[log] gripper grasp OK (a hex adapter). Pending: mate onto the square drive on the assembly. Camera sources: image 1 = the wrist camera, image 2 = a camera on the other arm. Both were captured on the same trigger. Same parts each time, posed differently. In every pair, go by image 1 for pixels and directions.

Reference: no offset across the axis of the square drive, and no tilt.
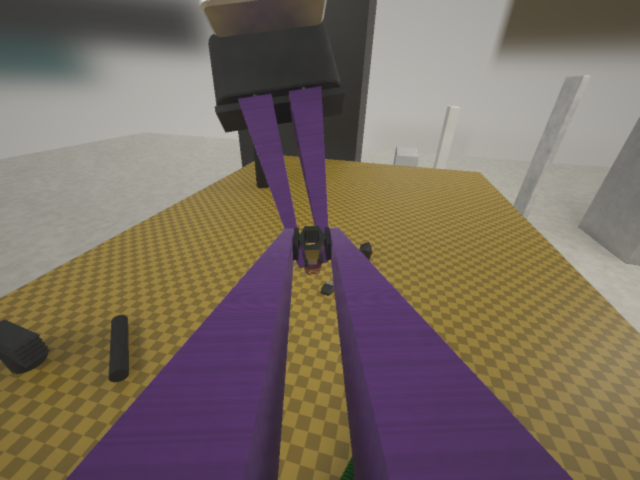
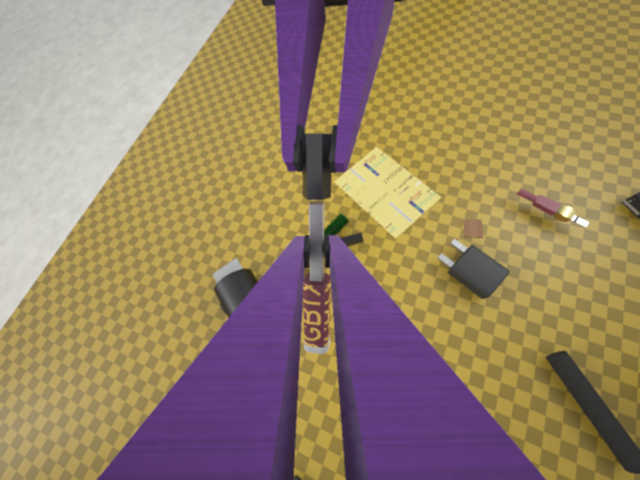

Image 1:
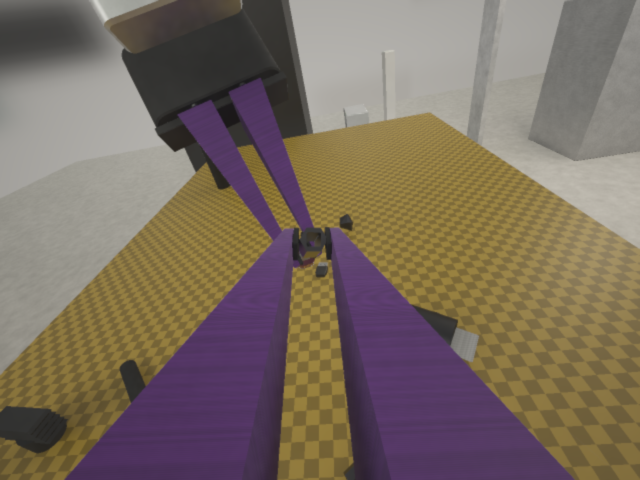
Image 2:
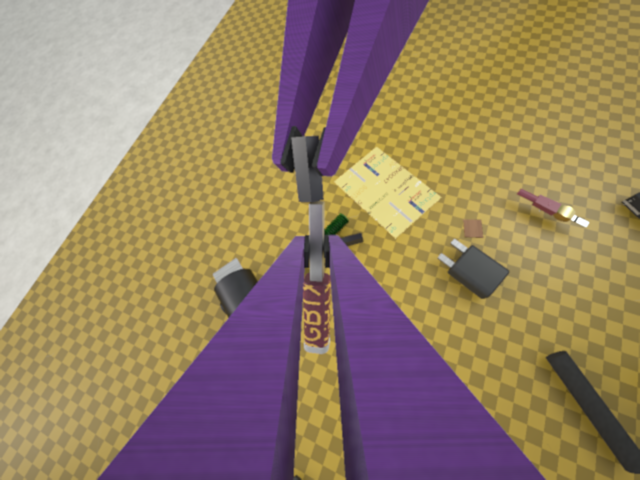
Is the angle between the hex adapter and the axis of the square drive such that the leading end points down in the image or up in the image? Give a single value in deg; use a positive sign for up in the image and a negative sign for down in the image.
-1
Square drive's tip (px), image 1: (304, 249)
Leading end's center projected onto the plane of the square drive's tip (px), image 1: (308, 247)

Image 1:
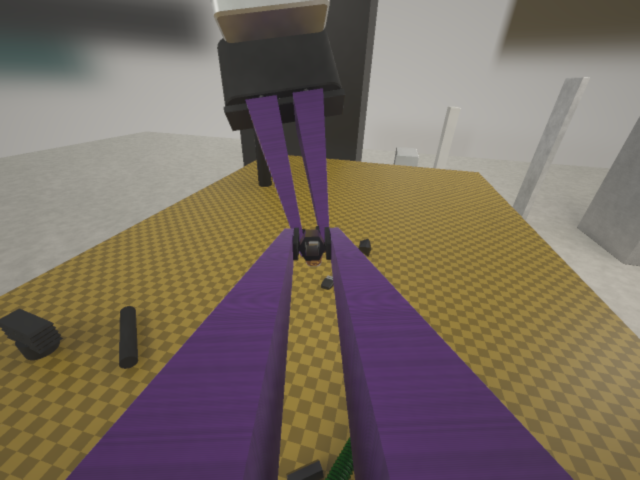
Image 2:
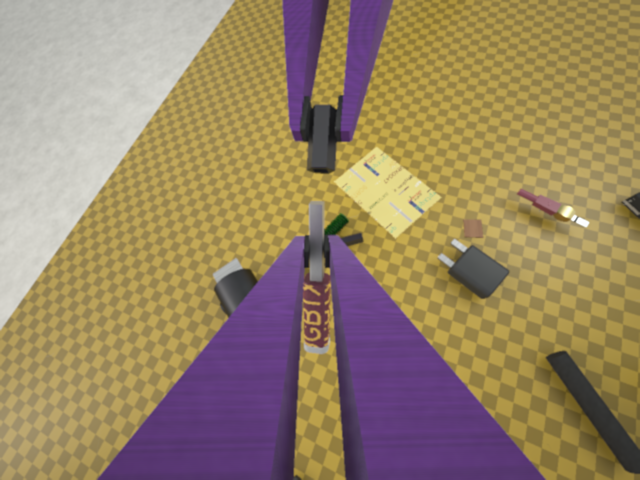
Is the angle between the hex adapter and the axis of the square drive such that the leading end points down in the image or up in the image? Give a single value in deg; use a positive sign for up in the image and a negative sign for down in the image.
+22
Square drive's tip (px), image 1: (313, 238)
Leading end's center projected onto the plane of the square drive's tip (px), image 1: (311, 244)
